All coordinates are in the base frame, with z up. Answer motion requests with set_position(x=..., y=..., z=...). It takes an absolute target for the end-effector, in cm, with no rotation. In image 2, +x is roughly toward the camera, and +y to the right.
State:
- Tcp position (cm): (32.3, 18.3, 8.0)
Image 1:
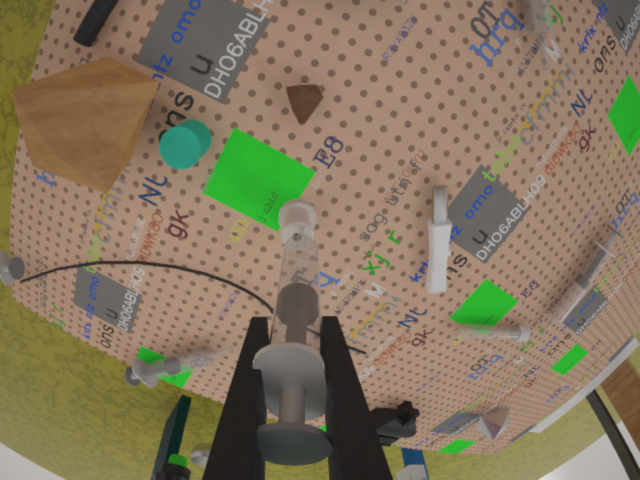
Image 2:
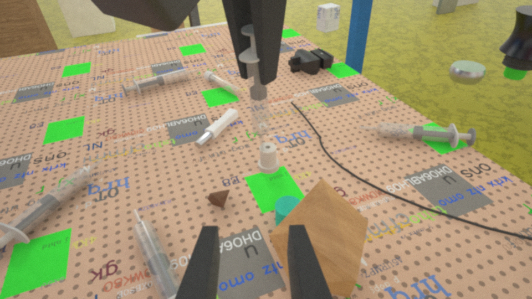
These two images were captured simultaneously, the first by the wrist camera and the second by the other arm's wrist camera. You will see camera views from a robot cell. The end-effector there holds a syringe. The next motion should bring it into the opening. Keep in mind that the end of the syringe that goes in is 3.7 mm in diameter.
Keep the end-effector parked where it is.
set_position(x=32.3, y=18.3, z=8.0)
